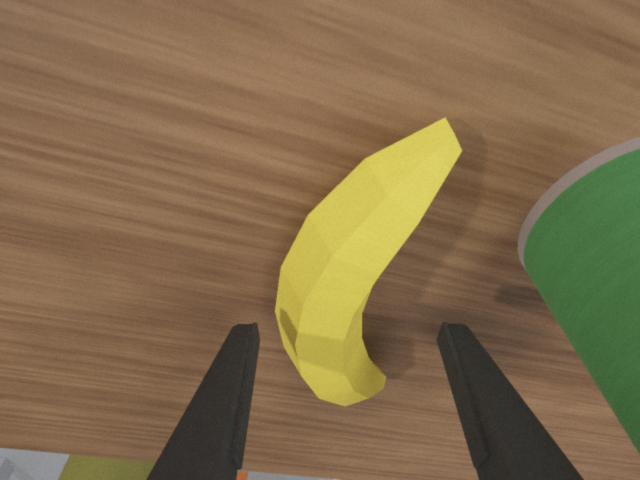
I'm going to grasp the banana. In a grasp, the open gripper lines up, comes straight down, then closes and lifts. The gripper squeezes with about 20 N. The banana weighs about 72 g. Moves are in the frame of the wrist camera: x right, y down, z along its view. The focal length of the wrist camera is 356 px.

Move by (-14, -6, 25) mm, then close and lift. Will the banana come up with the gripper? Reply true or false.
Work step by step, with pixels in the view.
Open fingertips: (233, 300) and (381, 299)
Their height above the table: 5 mm
Way in: clear.
The fingers overlap it by 23 mm from their tips.
Width at the pads: 31 mm
Once gripped, the pads press on it head-on.
Weight: about 72 g
Center of mass: (339, 310), 7 mm horizontally from the middle of where it's gripped
The pads can hold that.
Answer: true
